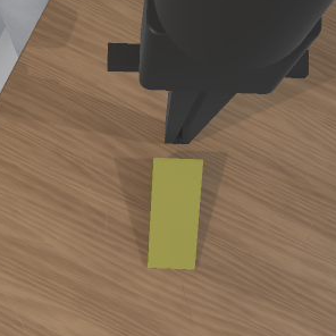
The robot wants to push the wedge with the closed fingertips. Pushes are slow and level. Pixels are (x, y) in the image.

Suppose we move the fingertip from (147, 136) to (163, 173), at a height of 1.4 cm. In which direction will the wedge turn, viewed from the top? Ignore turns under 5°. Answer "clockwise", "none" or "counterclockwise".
none
